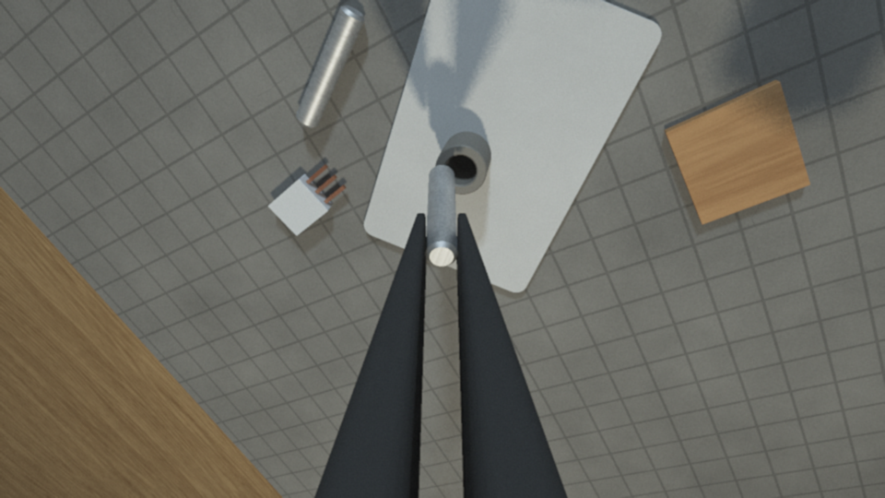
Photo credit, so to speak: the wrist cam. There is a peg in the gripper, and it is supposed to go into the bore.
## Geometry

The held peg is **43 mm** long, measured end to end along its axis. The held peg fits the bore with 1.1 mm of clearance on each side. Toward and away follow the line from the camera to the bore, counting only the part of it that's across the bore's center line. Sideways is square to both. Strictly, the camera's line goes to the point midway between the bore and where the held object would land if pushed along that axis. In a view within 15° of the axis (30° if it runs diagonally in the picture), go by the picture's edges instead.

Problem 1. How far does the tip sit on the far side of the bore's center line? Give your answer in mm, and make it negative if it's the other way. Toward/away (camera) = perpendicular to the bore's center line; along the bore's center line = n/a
2.4
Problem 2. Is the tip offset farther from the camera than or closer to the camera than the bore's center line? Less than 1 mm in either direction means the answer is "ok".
Farther
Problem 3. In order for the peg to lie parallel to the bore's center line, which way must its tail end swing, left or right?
Left
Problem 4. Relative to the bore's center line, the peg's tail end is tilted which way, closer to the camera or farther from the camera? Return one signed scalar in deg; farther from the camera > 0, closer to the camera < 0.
3
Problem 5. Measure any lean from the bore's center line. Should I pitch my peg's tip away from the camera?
Yes.
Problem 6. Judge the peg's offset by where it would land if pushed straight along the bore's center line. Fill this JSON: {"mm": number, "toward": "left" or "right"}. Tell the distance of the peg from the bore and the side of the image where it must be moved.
{"mm": 5.0, "toward": "right"}
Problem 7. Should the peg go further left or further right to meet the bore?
right
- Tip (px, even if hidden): [441, 174]
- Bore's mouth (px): [460, 170]
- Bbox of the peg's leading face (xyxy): [432, 166, 451, 183]
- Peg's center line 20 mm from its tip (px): [441, 208]
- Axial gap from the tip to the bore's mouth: 4.6 mm
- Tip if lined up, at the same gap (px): [458, 175]
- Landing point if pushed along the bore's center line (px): [444, 170]
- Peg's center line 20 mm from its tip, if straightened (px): [429, 199]
